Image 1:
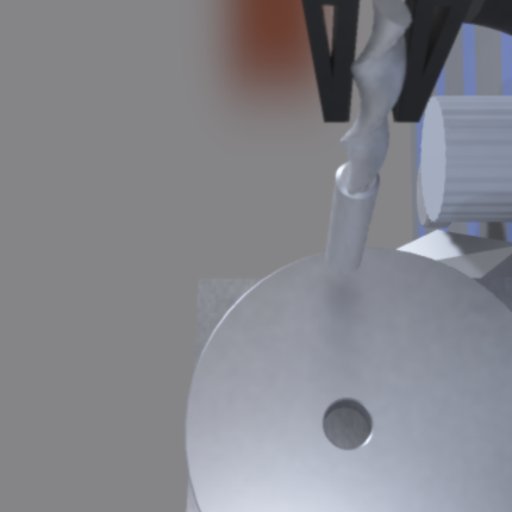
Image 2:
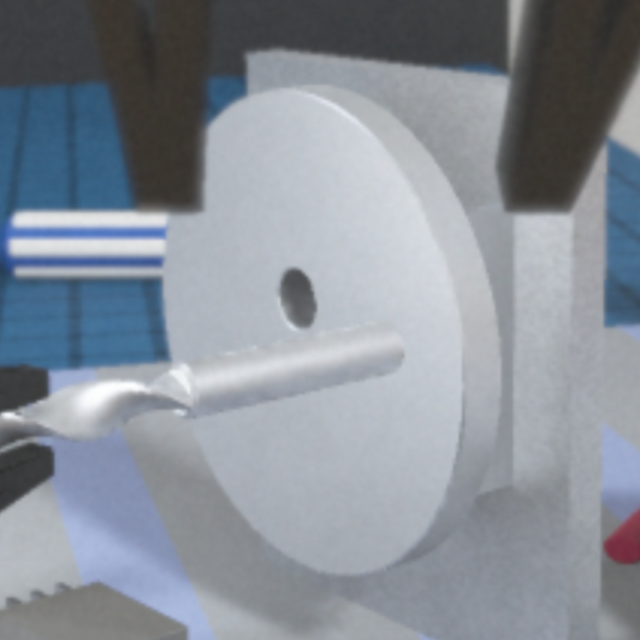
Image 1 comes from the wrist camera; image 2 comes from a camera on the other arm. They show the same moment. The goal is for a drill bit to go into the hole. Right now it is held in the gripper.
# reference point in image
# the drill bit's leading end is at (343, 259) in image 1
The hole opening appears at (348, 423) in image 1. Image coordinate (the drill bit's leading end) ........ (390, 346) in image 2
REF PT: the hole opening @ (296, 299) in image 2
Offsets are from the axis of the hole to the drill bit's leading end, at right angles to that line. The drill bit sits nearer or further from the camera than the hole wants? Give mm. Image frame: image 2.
Nearer, 32.2 mm.
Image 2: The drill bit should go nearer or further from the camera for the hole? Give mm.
Further, 32.2 mm.
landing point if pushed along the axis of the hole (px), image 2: (432, 336)
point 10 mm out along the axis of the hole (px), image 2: (247, 309)
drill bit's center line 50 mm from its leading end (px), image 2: (102, 408)
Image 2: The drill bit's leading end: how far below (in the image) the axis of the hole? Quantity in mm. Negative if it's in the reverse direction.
10.2
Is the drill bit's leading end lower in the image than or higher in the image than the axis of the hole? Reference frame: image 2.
lower
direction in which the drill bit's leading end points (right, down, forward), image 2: [0.85, -0.17, 0.50]
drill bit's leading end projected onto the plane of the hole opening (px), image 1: (340, 273)
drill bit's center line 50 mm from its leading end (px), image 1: (364, 141)
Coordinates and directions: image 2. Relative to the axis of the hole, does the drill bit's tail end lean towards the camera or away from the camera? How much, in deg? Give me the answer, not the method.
away, 1 degree
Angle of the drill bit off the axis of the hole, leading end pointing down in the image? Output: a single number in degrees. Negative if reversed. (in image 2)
0
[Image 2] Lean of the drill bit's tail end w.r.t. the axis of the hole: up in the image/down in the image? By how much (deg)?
0 degrees
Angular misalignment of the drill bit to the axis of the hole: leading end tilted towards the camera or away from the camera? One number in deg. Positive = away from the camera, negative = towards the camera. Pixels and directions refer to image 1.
1
